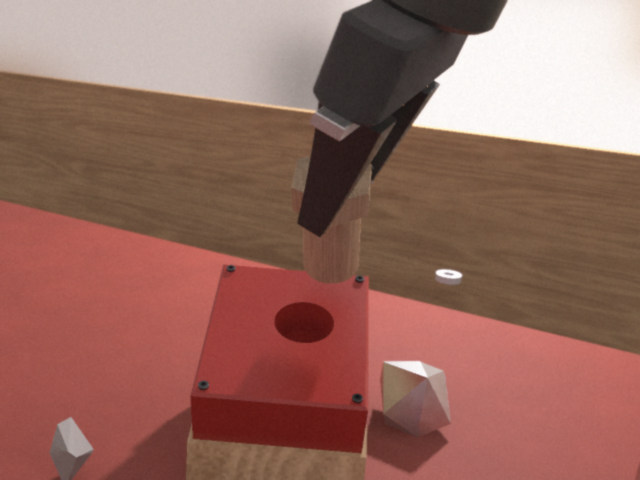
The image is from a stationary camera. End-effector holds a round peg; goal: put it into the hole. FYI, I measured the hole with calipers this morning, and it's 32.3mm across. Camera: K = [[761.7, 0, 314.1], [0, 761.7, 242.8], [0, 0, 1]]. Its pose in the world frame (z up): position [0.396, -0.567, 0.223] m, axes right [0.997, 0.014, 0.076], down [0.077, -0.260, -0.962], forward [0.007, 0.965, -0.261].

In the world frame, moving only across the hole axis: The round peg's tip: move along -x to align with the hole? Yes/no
Yes
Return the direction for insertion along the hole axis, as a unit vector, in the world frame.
[0.01, 0.37, -0.93]
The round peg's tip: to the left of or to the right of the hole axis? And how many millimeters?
Right, 12 mm
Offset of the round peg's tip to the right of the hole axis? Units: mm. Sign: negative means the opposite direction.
12
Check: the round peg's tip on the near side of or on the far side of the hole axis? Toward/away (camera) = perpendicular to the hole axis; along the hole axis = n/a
Far side
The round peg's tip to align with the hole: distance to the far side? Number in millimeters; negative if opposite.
-32
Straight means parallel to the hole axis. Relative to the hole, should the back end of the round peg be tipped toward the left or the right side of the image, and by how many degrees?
Toward the right side, 3 degrees
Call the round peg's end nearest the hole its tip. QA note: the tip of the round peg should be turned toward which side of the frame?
Left
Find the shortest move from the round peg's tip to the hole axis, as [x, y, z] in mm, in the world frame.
[-12.5, -29.4, -11.8]
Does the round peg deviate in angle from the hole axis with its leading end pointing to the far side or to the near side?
Far side
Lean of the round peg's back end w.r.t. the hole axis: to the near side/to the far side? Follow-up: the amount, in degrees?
Near side, 9°
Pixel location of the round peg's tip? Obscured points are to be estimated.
x=331, y=263
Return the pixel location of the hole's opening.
x=304, y=321
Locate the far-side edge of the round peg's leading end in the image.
x=332, y=243
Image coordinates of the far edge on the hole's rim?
x=306, y=302
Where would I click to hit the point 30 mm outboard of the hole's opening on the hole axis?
x=307, y=279
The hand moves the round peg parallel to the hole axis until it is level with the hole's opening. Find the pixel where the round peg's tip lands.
x=328, y=285
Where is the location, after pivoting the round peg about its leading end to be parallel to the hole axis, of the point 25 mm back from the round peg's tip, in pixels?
x=334, y=226
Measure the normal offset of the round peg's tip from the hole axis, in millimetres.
34 mm
